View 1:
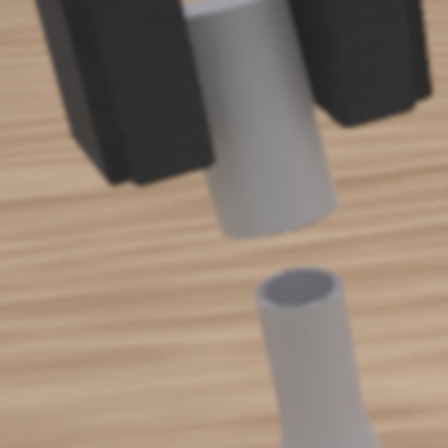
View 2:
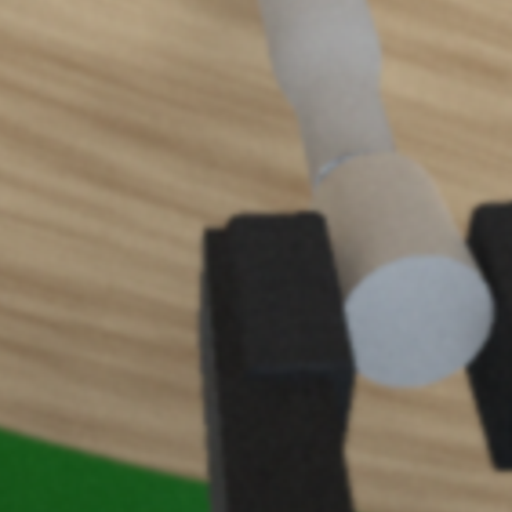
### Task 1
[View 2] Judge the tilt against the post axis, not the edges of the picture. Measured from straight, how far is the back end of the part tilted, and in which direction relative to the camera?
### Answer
14°, toward the camera

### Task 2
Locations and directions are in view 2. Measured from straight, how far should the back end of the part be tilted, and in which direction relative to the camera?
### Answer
14°, away from the camera

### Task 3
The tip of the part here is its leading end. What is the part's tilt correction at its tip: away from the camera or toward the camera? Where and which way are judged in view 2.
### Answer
The tip needs 14° toward the camera.

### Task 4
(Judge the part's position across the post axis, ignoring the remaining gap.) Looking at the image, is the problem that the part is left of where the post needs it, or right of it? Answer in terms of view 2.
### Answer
It's right of it.

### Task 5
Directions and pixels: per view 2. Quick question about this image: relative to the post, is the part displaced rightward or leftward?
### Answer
It's displaced rightward.

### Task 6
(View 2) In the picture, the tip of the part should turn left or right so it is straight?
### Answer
right

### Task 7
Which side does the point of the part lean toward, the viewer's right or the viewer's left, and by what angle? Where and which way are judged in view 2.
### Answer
The viewer's left, 3°

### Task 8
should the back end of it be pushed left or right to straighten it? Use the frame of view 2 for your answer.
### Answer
left

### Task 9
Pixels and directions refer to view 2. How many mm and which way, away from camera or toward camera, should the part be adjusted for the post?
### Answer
2.8 mm away from the camera.

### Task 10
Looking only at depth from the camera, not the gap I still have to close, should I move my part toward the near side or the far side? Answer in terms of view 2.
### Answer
Toward the far side.
